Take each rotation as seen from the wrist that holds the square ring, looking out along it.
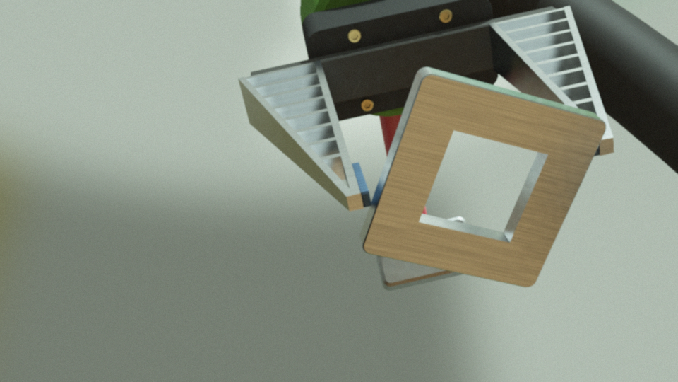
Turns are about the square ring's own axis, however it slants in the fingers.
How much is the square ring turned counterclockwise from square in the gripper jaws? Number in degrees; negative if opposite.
28
